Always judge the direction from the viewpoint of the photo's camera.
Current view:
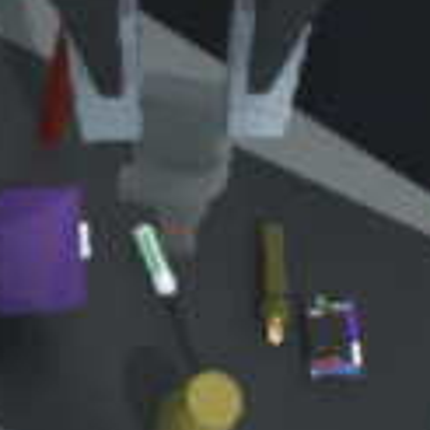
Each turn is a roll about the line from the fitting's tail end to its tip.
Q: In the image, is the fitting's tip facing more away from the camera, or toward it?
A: Away

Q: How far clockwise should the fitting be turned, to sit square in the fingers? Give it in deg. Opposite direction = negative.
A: -14
